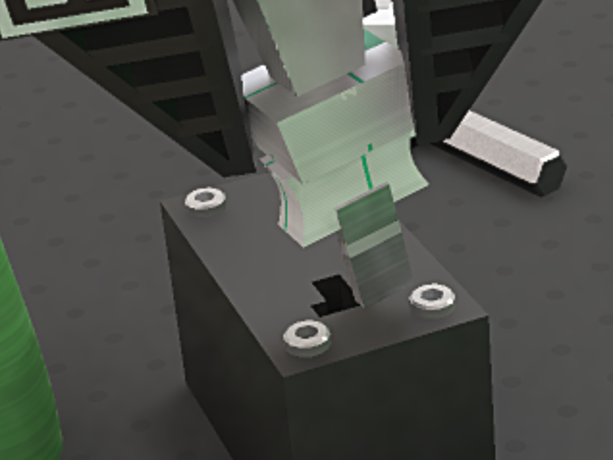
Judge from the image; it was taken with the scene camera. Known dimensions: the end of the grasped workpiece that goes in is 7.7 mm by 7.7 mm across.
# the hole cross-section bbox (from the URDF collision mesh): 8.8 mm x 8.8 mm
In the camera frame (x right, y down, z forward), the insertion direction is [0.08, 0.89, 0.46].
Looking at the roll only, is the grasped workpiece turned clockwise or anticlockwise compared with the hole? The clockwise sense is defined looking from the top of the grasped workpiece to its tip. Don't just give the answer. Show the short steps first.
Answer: Across its tip, its midline runs from [350, 297] to [400, 271]
Matched to the hole, that would run from [348, 296] to [401, 272]
So it's rolled about 6° anticlockwise
Answer: anticlockwise
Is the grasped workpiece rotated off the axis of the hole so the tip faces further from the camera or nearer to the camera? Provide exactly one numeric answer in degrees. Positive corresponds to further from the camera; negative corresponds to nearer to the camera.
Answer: 2
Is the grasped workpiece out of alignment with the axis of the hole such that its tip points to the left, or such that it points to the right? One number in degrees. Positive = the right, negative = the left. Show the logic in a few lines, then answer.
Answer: Tip at [375, 284]
30 mm back along its center line: [322, 89]
If it were straight, that would be at [358, 79]
The difference has a component of 36.6 px to the left
At about 8.1 px/mm, that's 36.6 / 8.1 = 4.5 mm
Its top leans asin(4.5 / 30) = 9° that way, so its tip points to the right
Answer: 9
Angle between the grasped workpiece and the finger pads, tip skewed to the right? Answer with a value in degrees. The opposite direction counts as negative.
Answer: 5
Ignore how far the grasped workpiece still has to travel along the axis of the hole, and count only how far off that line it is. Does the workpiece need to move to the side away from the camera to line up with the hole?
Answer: Yes
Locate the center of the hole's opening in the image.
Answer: [337, 293]
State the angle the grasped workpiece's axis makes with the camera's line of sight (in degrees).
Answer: 56°
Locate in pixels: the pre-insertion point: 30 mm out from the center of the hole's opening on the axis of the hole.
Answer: [319, 94]
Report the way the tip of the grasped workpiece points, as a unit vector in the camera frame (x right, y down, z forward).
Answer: [0.22, 0.84, 0.49]
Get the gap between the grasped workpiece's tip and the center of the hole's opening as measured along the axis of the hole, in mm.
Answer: 4.1 mm
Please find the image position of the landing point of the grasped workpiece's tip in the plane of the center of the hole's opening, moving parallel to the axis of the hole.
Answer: [377, 310]
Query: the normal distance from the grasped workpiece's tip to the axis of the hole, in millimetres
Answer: 7.3 mm
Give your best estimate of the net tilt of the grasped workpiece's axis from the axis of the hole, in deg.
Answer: 9°
